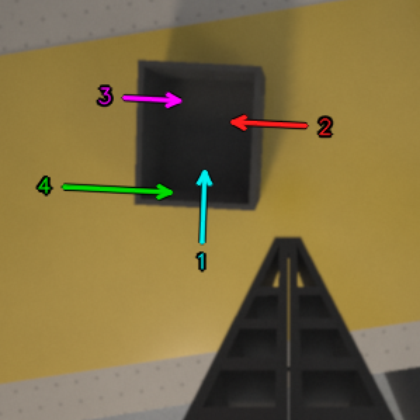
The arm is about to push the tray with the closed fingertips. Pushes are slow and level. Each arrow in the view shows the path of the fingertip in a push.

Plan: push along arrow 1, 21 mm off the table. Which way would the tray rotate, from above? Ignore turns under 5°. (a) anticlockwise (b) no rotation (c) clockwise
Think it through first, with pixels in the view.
The push goes from [202, 241] to [204, 172].
In the view, it goes mostly up.
The center of mass is at [206, 136].
The push's line passes through the center of mass.
Pushing up, through the center of mass, slides it with almost no turn.
Answer: b
